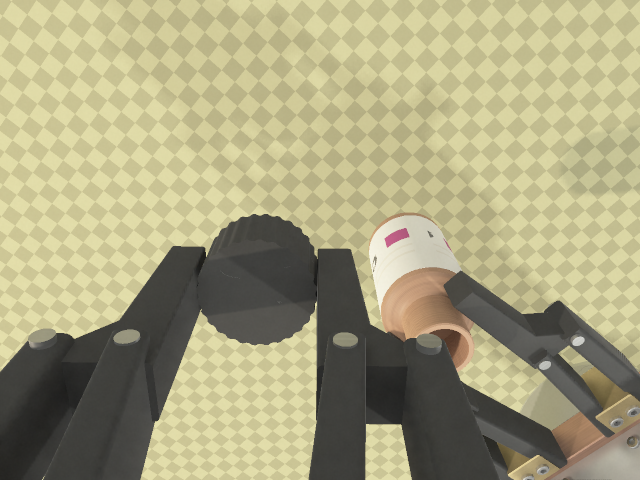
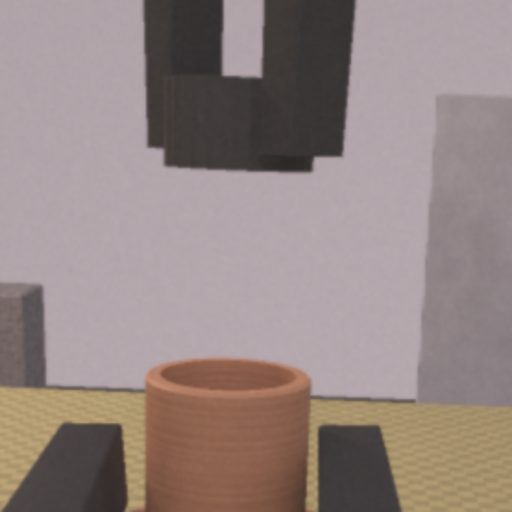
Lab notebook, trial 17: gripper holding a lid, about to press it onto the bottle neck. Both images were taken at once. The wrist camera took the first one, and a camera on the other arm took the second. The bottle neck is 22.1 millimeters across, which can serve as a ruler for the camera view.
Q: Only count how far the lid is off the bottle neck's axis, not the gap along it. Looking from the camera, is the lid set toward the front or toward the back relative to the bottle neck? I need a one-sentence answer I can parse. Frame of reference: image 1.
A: It is set toward the front.
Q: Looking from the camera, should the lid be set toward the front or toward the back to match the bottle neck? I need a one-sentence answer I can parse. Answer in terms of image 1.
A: It should be set toward the back.
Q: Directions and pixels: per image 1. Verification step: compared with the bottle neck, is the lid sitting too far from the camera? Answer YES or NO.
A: NO
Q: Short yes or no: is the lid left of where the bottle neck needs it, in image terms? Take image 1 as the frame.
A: Yes
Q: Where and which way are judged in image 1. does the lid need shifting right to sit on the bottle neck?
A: yes
